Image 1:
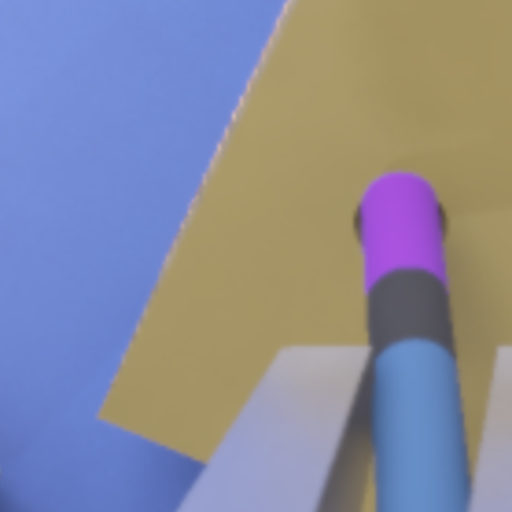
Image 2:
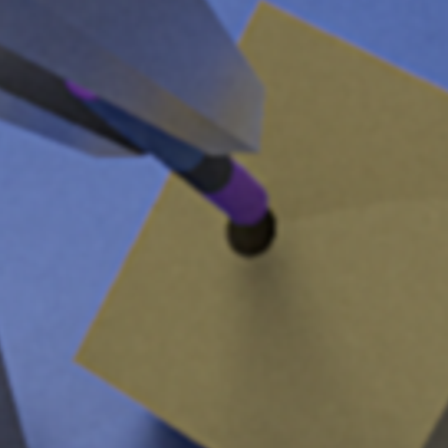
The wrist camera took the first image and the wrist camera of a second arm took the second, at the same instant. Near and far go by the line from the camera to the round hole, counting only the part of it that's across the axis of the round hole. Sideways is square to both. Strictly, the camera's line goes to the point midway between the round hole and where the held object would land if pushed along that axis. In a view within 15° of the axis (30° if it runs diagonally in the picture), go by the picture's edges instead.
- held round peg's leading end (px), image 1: [399, 204]
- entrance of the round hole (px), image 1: [400, 225]
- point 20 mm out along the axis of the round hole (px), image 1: [371, 352]
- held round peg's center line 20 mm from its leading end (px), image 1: [410, 332]
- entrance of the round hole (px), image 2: [251, 229]
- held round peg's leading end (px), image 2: [247, 202]
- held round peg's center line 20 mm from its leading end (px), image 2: [198, 160]
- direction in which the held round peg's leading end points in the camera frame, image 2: [0.23, 0.03, 0.97]
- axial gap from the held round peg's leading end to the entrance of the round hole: 2.4 mm
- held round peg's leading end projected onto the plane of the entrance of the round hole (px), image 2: [254, 207]
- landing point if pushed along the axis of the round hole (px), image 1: [402, 191]
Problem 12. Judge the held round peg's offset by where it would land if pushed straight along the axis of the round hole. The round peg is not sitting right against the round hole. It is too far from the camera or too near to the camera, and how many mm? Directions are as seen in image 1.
Too near to the camera, by 3.0 mm.
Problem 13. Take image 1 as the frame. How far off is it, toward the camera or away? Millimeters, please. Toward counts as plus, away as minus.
+3.0 mm
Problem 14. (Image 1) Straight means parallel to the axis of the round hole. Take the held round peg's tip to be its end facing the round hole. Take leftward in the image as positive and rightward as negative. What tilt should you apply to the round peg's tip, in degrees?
-8°
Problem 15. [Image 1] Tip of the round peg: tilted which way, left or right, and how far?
8° to the left
